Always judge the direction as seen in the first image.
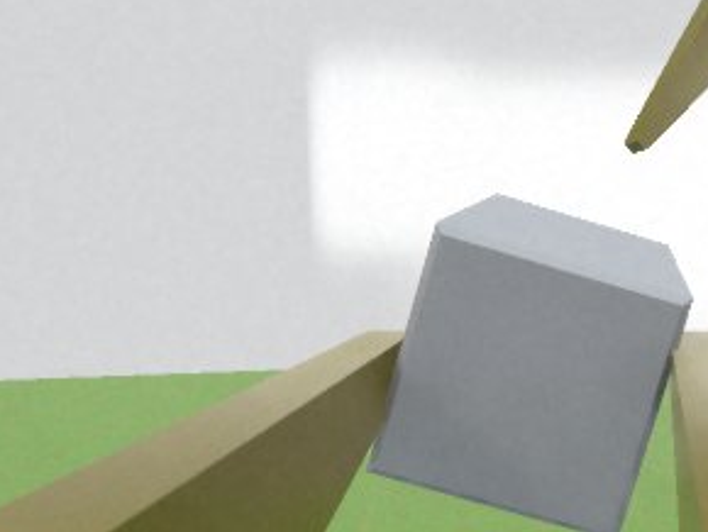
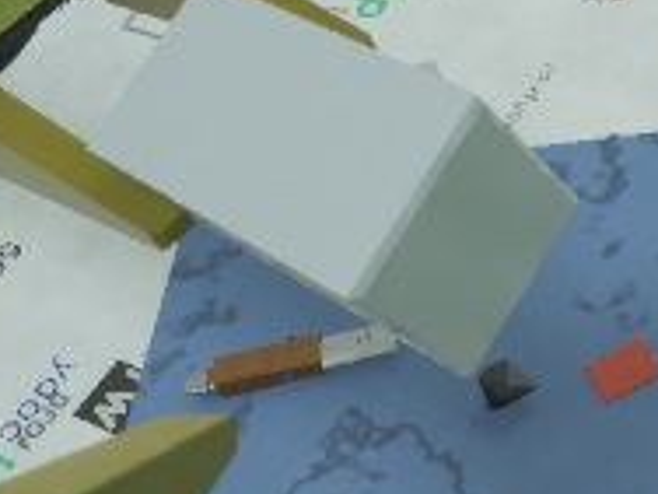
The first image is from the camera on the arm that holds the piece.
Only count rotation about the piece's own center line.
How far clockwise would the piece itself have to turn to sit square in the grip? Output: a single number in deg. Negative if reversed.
-17
